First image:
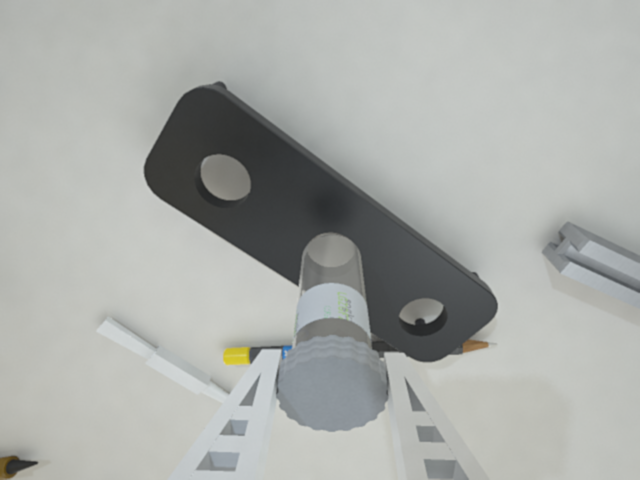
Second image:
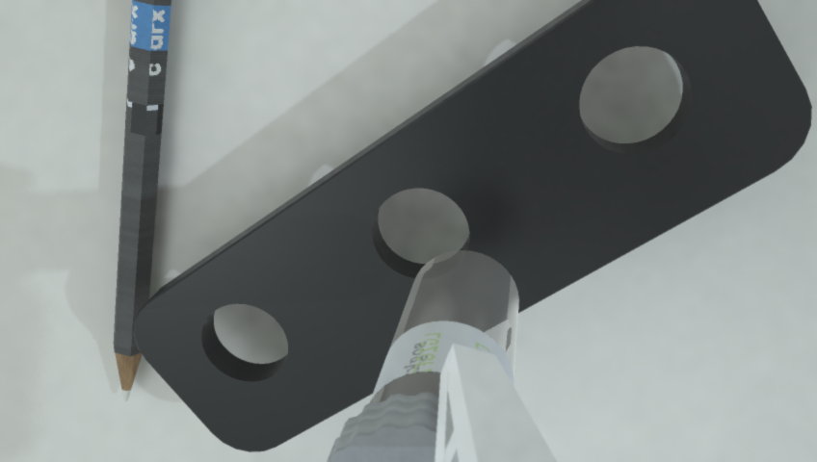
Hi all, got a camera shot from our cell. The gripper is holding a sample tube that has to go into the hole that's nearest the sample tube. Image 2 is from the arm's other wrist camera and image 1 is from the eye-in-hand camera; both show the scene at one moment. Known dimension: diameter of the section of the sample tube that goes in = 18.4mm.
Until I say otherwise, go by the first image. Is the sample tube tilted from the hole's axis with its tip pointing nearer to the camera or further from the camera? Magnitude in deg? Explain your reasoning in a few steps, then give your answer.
Tip at (331, 258)
50 mm back along its center line: (332, 390)
If it were straight, that would be at (328, 383)
The difference has a component of 7.2 px further from the camera
At about 3.42 px/mm, that's 7.2 / 3.42 = 2.1 mm
Its back end leans asin(2.1 / 50) = 2° that way, so its tip points nearer to the camera
Answer: nearer, 2°
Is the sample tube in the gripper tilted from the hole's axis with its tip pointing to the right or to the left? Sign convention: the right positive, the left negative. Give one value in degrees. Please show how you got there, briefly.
Tip at (331, 258)
50 mm back along its center line: (332, 390)
If it were straight, that would be at (328, 383)
The difference has a component of 3.9 px to the right
At about 4.84 px/mm, that's 3.9 / 4.84 = 0.8 mm
Its back end leans asin(0.8 / 50) = 1° that way, so its tip points to the left
Answer: -1
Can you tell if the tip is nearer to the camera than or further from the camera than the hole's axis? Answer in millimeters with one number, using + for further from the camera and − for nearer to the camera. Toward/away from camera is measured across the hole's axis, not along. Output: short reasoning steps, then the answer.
The first image: tip at (331, 258), hole at (331, 255)
The second image: tip at (465, 297), hole at (420, 234)
Let g be the gap along the axis, d the offset away from the first image's camera, and s the offset to the right in the first image
s ≈ 0.2 mm
In the first image it looks 0.8 mm out along the axis: 0.51 g + 0.86 d = 0.8
In the second image it looks 10.3 mm across the axis (right is positive): -1.0 d - 0.06 s = 10.3
Solving: g = 19.0 mm, d = -10.3 mm
Answer: -10.3
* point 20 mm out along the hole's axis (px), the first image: (330, 286)
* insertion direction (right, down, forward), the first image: [0.04, -0.47, 0.88]
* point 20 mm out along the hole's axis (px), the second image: (408, 278)
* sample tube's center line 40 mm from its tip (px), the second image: (434, 444)
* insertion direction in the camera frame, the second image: [0.12, -0.37, 0.92]
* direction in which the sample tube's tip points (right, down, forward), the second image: [0.16, -0.37, 0.91]
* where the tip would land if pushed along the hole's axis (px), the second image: (470, 252)
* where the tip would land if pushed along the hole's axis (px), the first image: (332, 230)
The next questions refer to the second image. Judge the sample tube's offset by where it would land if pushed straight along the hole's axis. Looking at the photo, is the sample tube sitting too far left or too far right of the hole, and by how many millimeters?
Too far right, 10.2 mm
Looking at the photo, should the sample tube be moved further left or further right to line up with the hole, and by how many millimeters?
Further left, 10.2 mm
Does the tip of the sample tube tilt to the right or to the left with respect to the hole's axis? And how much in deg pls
right, 3°
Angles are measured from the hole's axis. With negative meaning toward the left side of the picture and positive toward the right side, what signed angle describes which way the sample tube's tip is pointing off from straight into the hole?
+3°
